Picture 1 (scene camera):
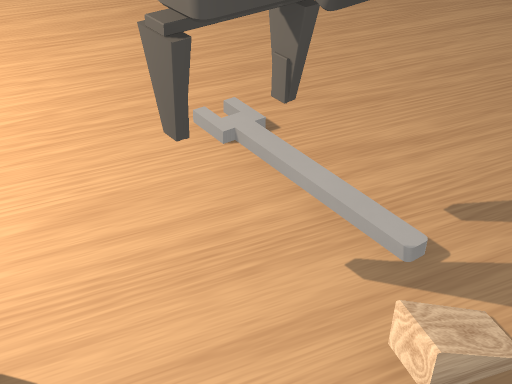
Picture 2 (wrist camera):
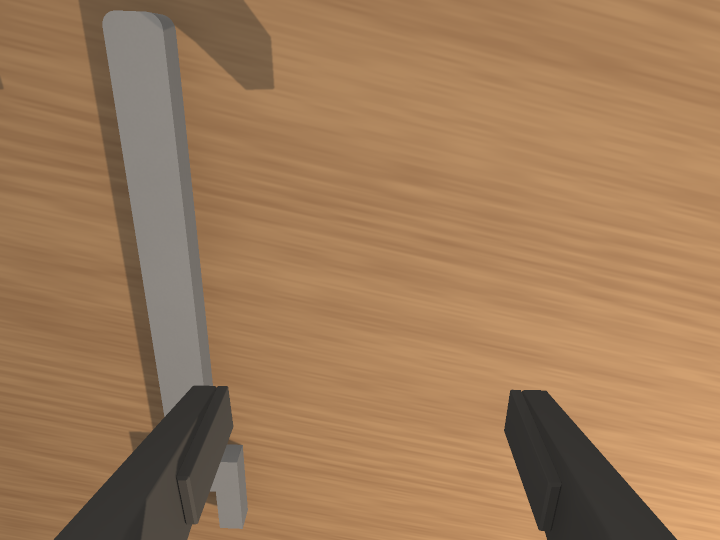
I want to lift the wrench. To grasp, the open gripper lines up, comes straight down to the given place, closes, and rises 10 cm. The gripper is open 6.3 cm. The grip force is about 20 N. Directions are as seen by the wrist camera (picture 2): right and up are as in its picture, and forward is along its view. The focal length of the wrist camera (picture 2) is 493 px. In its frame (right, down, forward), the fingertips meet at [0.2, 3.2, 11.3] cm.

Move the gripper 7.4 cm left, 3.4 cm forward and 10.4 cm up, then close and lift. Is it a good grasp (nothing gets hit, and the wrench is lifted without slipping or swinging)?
No.

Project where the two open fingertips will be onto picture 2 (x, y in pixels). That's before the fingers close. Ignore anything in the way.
[12, 24] and [222, 24]

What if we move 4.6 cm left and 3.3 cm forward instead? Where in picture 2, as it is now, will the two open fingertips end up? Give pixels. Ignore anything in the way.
[104, 376] and [316, 379]

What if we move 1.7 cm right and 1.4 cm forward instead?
[309, 391] and [555, 394]

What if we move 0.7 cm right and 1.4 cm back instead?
[246, 424] and [559, 429]

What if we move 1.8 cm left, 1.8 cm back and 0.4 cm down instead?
[115, 449] and [440, 454]

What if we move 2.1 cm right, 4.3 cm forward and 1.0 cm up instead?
[332, 336] and [532, 338]

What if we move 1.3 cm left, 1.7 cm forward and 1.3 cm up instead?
[198, 339] and [437, 342]

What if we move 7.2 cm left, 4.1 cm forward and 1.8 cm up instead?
[37, 312] and [237, 314]
